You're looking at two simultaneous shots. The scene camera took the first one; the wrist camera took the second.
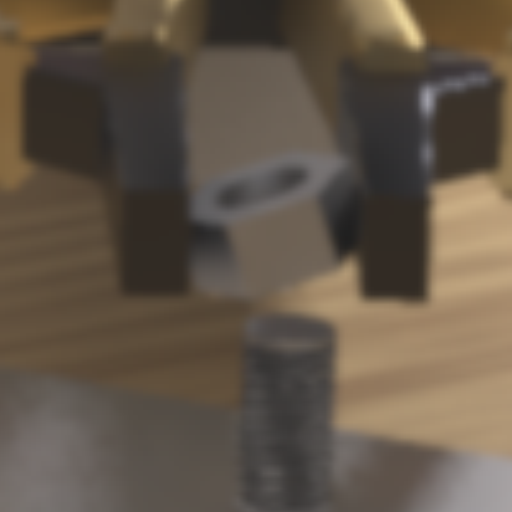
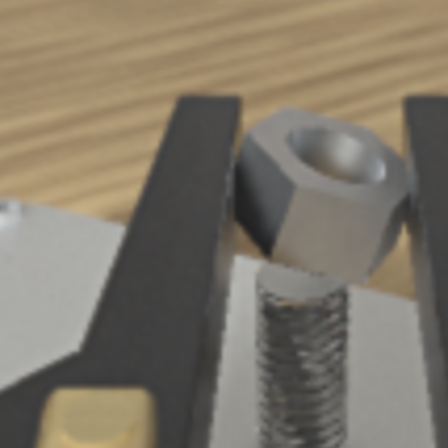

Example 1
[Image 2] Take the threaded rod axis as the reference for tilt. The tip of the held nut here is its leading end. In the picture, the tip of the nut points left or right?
left
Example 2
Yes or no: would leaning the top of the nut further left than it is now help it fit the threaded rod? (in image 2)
yes
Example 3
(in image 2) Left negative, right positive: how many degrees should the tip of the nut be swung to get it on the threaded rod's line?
19.0°
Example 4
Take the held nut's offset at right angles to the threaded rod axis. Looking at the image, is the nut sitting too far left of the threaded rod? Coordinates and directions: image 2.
No
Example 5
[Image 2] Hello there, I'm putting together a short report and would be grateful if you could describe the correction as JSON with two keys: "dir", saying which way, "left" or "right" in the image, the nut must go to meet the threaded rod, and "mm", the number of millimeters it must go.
{"dir": "left", "mm": 0.7}
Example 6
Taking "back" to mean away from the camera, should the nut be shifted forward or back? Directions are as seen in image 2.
back
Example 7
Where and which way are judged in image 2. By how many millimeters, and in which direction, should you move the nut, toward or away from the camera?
1.6 mm away from the camera
